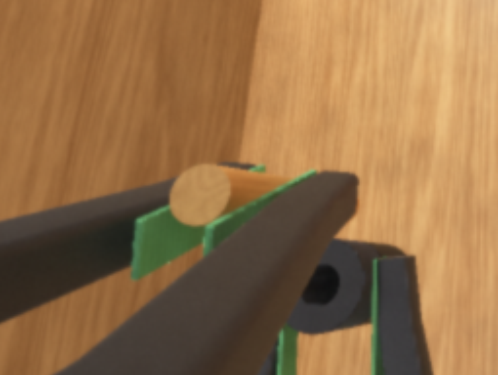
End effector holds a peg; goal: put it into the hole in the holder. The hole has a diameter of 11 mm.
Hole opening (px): (319, 285)
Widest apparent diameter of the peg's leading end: 41 px
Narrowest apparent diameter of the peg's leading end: 36 px
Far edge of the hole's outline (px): (300, 283)
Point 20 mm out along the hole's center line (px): (284, 286)
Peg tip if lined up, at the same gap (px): (272, 287)
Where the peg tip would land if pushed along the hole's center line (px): (377, 214)
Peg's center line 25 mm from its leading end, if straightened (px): (292, 195)
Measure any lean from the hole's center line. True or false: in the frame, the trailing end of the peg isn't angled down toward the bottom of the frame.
False
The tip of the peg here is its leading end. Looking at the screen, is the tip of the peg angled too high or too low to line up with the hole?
Too high
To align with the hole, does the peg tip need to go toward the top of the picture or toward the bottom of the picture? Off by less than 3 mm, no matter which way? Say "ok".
Down
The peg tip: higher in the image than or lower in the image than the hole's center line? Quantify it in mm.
19.3 mm higher
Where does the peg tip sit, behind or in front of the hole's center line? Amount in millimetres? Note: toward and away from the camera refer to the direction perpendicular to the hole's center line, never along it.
12.1 mm in front
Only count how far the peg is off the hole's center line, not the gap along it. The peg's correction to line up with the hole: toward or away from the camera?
Away
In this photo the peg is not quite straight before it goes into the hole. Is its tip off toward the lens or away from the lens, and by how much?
Away from the lens, 4°
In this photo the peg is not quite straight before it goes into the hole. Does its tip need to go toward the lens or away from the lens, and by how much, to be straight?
Toward the lens, 4°
